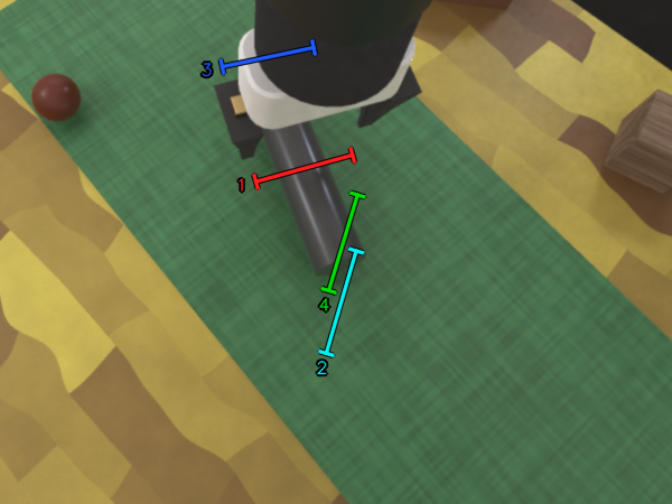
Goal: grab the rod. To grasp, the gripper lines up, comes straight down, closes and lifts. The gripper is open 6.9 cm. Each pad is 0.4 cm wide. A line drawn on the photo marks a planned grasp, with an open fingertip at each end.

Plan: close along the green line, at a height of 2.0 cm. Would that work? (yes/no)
no
